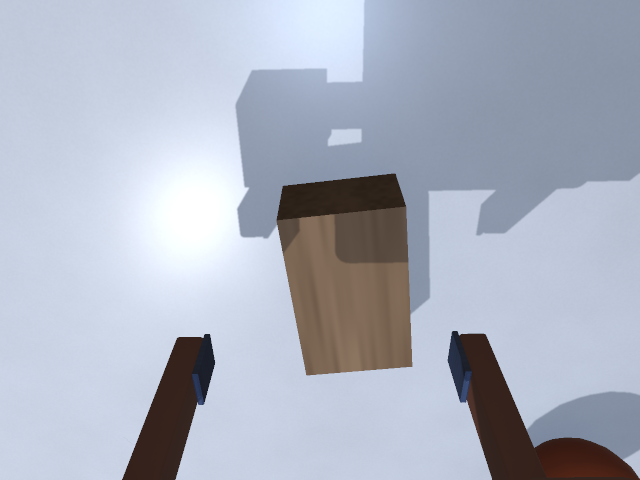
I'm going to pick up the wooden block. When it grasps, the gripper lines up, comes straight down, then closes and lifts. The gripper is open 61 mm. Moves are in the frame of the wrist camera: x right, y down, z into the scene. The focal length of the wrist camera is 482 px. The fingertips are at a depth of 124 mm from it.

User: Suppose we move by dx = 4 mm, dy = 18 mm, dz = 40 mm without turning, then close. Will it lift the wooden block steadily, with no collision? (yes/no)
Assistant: no
